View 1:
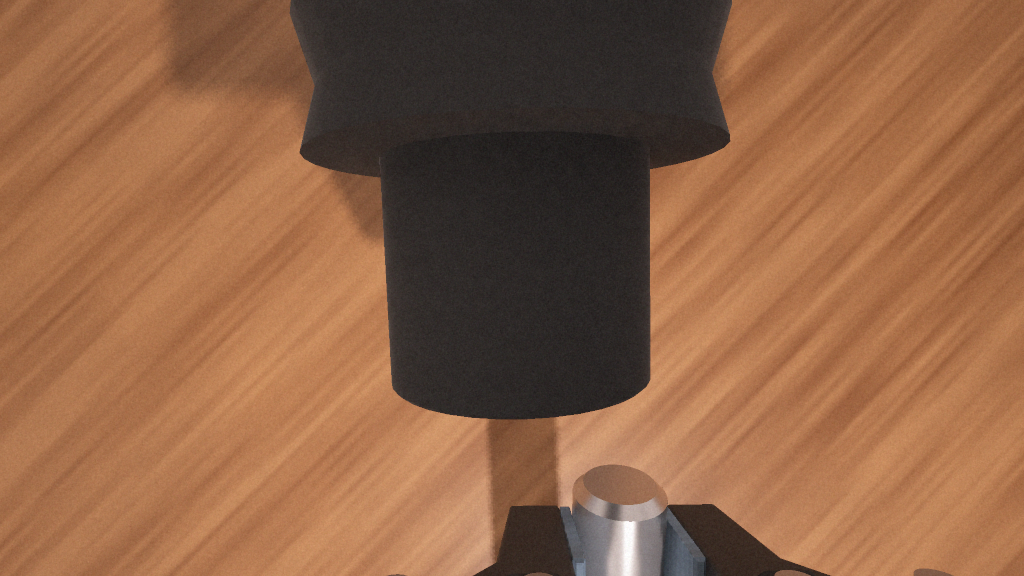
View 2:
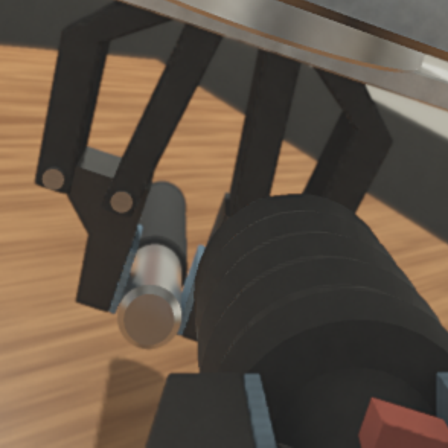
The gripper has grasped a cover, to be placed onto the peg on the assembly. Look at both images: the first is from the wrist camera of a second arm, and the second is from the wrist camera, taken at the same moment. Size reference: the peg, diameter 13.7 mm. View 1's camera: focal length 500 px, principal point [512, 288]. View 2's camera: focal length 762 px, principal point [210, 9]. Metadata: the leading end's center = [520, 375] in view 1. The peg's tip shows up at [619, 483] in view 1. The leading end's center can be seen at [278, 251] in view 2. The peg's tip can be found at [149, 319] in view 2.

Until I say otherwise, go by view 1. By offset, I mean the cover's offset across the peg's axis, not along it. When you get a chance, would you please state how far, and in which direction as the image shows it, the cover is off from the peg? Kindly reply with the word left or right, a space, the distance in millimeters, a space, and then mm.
left 11 mm
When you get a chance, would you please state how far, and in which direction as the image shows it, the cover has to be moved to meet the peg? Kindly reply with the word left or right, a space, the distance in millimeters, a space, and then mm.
right 11 mm
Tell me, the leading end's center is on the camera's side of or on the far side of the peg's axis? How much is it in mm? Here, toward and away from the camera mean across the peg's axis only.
camera's side, 30 mm
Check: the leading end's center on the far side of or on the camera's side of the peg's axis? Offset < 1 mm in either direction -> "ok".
camera's side
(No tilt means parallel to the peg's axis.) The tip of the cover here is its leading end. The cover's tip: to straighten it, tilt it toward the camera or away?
Away, by 4°.
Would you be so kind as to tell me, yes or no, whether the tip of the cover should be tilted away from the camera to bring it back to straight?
Yes
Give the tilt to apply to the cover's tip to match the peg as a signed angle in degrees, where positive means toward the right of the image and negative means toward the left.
-3°
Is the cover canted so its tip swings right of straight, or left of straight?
Right
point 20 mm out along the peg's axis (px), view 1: [625, 351]
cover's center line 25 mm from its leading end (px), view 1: [511, 56]
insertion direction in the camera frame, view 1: [0.00, 0.99, 0.17]
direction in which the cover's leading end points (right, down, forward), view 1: [0.03, 0.99, 0.10]
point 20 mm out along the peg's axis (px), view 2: [144, 360]
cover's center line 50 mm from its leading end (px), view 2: [339, 414]
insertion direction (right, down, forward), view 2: [-0.04, 0.03, 1.00]
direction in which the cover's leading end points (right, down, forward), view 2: [-0.05, -0.05, 1.00]
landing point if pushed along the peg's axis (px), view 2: [262, 215]
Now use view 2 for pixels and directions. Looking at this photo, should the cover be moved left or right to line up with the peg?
It should be moved left.
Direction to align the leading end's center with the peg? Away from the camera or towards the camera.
away
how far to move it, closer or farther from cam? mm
farther, 19 mm
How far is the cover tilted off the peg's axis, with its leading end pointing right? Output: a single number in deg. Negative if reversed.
0
